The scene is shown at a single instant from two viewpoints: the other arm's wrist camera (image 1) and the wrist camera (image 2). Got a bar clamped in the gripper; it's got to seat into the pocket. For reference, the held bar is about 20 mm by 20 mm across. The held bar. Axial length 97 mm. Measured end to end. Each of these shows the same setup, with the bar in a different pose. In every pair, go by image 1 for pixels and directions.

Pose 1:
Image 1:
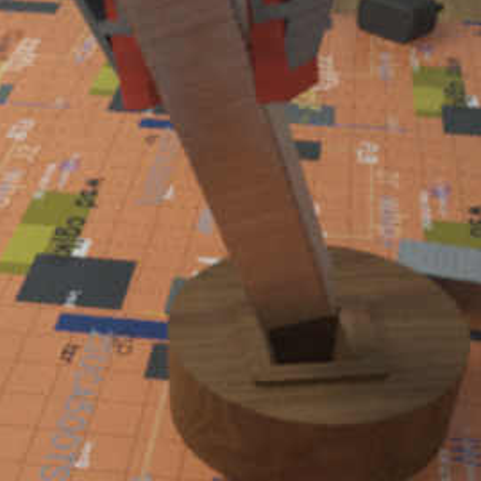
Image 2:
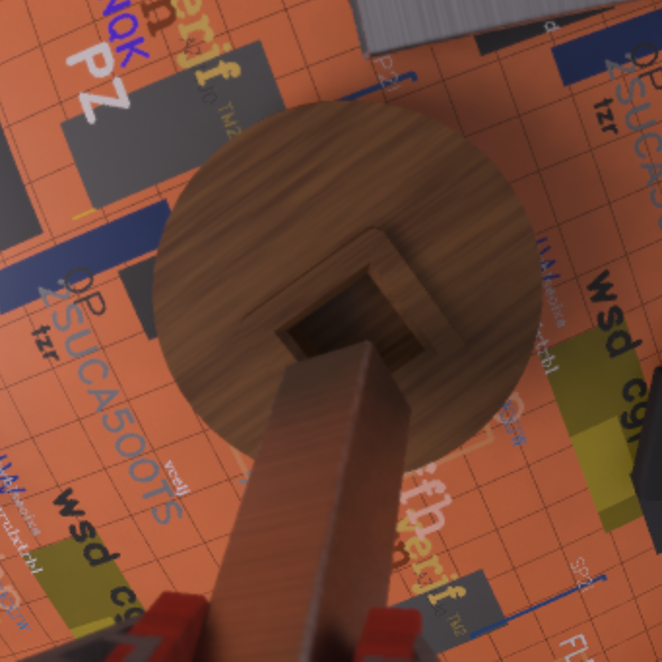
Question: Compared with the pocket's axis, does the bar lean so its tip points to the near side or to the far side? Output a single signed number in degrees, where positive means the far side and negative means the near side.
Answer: 14

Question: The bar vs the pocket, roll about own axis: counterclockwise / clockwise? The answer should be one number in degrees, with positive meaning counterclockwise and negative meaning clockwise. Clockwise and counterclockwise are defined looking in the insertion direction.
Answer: -10

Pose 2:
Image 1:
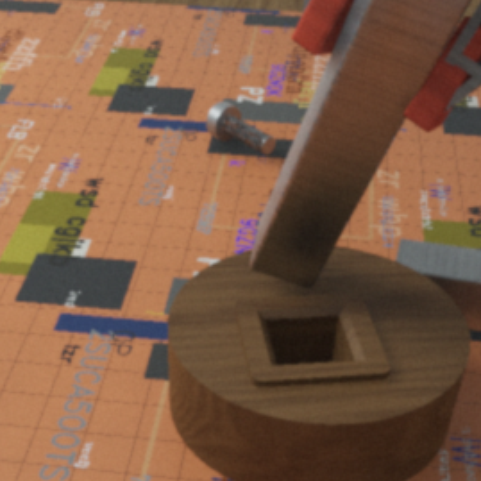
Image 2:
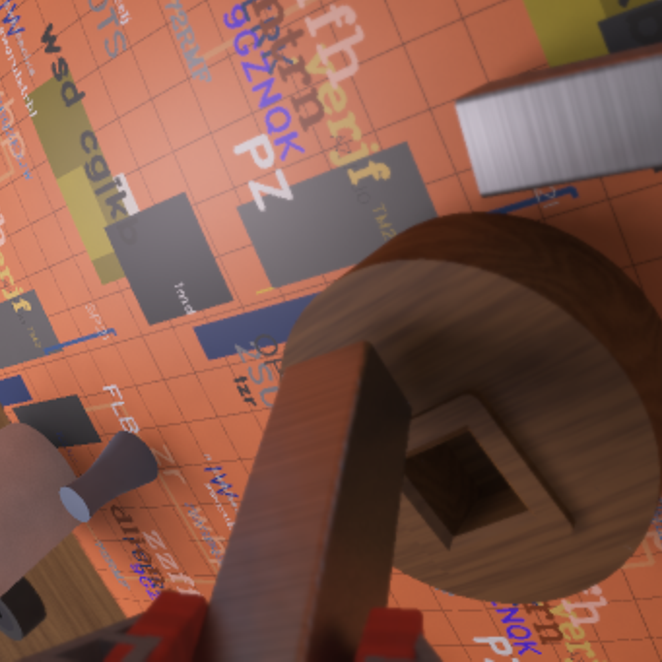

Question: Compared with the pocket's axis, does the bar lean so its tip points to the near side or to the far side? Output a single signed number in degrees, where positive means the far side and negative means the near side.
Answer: 15

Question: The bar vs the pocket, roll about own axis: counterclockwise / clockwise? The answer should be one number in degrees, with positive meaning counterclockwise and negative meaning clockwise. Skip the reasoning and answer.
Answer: -15

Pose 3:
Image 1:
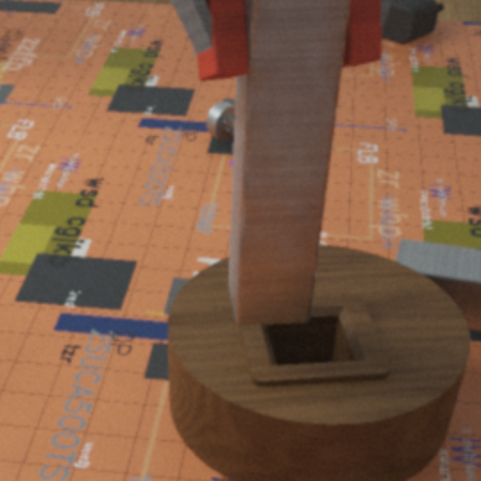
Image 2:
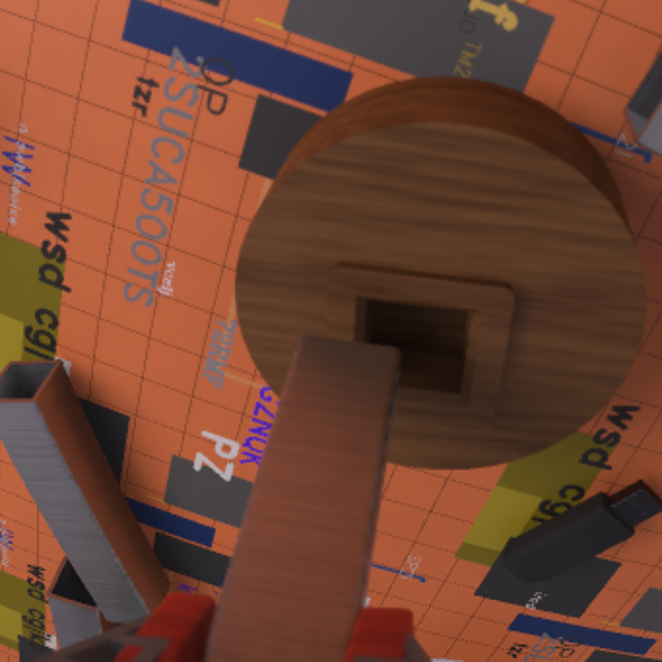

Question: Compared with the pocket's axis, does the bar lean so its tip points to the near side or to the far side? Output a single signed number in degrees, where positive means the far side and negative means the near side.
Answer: 3

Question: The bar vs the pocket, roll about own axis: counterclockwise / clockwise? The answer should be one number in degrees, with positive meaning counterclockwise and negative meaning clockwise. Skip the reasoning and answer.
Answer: -1

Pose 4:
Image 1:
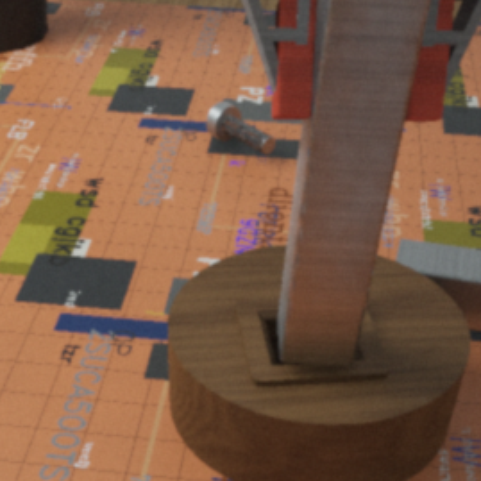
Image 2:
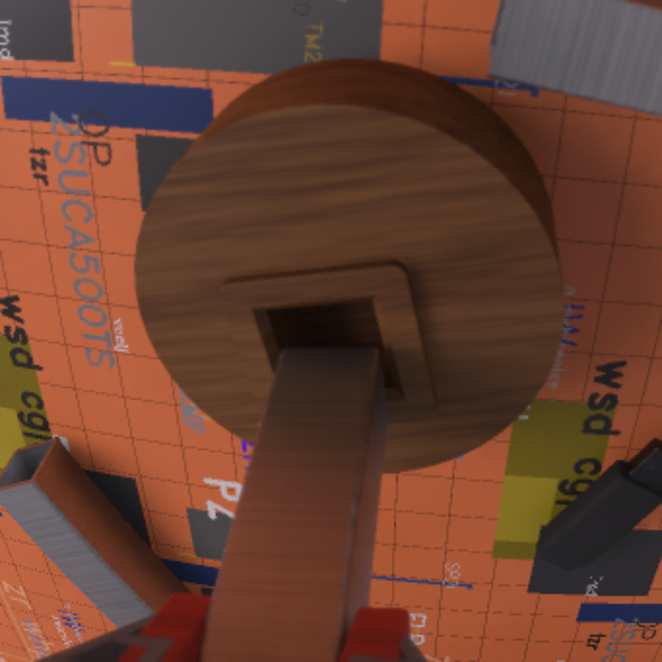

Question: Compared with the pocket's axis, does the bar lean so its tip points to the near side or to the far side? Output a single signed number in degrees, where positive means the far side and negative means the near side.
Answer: 0

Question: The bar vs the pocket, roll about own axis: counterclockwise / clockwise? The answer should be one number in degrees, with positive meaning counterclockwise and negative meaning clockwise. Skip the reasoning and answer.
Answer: -7

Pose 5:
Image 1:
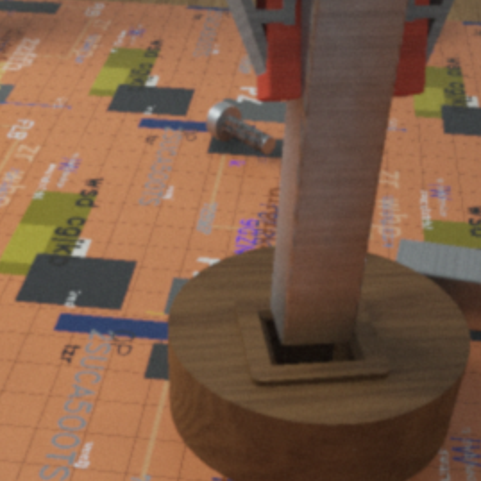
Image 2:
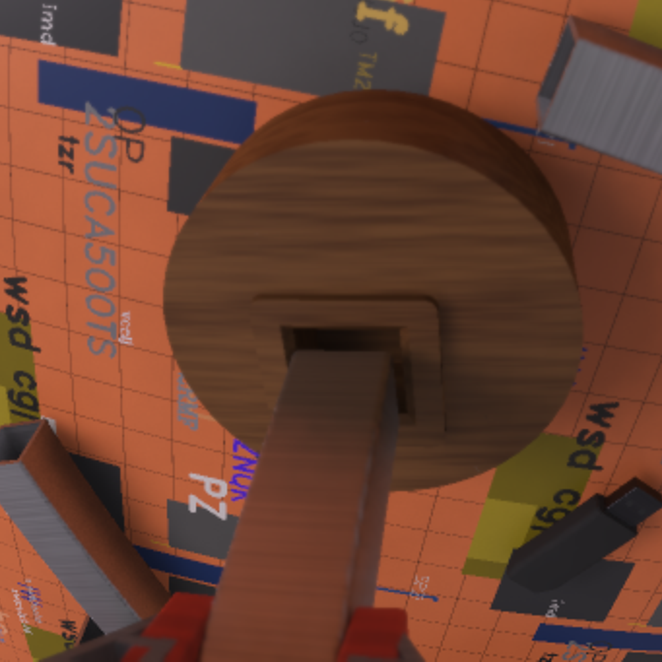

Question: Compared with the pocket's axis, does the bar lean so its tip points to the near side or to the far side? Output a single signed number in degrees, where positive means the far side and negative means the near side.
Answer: 0

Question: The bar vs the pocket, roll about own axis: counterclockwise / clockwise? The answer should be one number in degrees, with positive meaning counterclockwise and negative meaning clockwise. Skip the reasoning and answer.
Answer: 0
